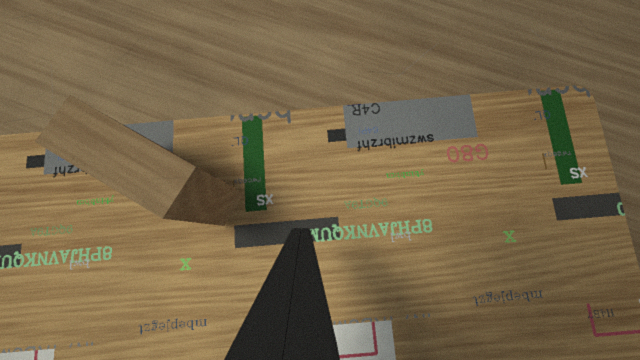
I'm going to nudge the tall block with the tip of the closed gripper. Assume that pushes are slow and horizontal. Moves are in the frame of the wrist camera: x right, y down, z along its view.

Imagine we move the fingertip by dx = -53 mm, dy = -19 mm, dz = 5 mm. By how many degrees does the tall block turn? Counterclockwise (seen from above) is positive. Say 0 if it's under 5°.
0

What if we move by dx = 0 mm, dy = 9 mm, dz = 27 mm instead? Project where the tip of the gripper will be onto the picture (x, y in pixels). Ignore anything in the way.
(304, 241)

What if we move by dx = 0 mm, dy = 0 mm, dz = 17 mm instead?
(303, 226)

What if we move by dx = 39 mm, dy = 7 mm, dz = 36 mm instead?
(379, 234)

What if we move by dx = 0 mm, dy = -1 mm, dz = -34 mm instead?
(294, 248)

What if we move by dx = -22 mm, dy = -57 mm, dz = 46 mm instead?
(266, 115)

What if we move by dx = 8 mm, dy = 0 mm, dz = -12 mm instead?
(321, 237)

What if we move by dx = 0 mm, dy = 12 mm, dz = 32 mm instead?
(305, 244)

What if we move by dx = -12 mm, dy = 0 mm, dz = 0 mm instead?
(271, 232)
